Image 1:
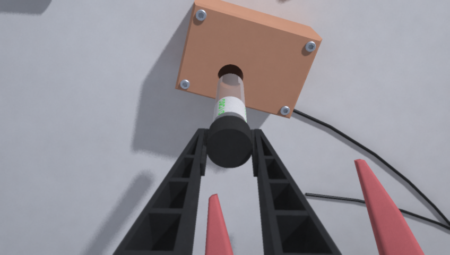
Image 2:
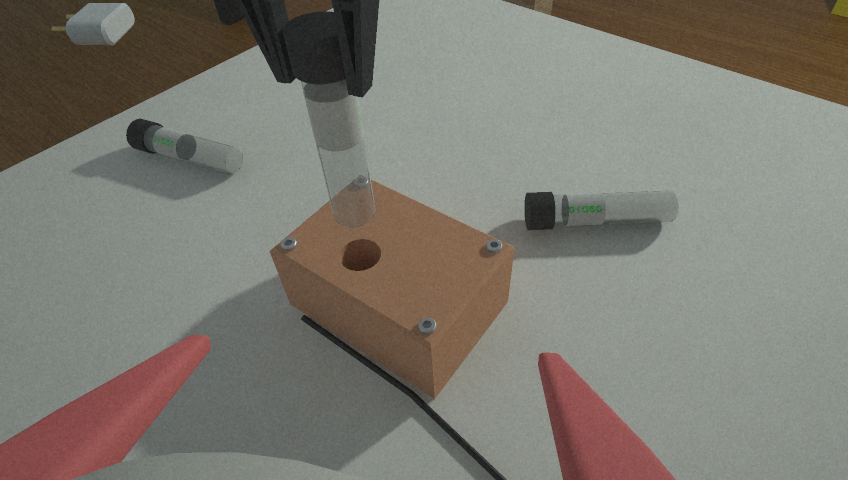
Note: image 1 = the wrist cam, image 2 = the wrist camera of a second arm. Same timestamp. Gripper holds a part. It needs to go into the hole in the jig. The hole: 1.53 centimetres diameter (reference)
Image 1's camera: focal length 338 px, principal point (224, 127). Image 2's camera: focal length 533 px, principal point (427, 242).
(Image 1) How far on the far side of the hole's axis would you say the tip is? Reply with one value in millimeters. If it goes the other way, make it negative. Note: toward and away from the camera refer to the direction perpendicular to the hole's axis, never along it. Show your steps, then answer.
Image 1: tip at (230, 85), hole at (230, 76)
Image 2: tip at (354, 213), hole at (360, 254)
Let g be the gap along the axis, d the offset away from image 1's camera, and s the offset to the right in image 1
s ≈ 0.0 mm
In image 1 it looks 4.7 mm out along the axis: 0.33 g + 0.94 d = 4.7
In image 2 it looks 13.9 mm out along the axis: 0.67 g - 0.61 d - 0.42 s = 13.9
Solving: g = 19.2 mm, d = -1.7 mm
So: -1.7
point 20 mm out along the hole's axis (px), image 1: (230, 89)
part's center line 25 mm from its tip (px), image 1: (230, 104)
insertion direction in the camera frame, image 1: [0.02, -0.47, 0.88]
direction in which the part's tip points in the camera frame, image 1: [0.02, -0.47, 0.88]
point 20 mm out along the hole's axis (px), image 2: (352, 215)
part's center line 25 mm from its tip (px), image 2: (343, 155)
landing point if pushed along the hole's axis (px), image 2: (362, 251)
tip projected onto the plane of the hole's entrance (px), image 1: (230, 73)
